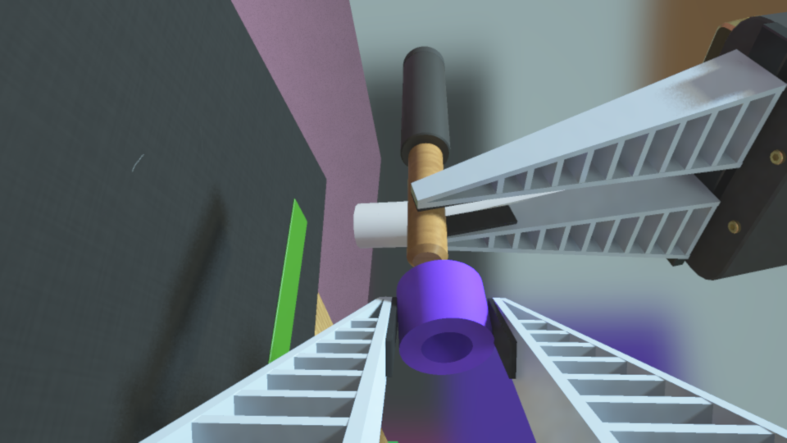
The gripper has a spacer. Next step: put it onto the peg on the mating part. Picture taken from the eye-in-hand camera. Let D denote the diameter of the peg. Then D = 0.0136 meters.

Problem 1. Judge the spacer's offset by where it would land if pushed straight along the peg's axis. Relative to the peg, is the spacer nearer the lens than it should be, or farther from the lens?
Nearer

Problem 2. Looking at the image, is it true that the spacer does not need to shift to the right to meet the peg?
Yes

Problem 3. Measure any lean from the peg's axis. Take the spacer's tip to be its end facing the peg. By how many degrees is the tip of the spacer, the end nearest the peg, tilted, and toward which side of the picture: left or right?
4° to the left

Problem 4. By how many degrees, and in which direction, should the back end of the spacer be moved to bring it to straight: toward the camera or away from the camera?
4°, away from the camera

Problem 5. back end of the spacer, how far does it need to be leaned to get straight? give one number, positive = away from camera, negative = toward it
+4°

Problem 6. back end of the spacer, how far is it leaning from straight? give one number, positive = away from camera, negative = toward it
-4°
